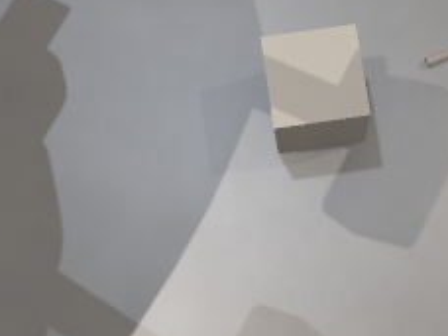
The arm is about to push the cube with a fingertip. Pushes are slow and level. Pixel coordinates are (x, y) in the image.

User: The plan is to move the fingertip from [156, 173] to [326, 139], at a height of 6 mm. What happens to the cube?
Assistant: It slides, and turns counterclockwise by about 25° (seen from above).

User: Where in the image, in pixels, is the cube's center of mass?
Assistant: [315, 91]
